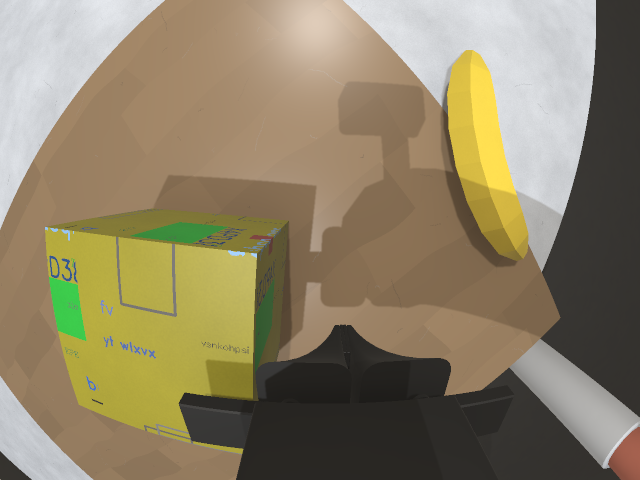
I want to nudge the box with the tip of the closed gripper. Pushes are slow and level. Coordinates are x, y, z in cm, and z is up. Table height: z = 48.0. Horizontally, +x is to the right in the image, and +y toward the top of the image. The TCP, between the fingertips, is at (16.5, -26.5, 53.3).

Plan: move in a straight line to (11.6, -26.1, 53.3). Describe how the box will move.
It slides along with almost no turn.

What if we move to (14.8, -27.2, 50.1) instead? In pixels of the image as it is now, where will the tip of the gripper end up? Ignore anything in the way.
(305, 322)

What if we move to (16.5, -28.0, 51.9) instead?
(339, 352)

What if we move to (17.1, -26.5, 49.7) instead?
(348, 307)
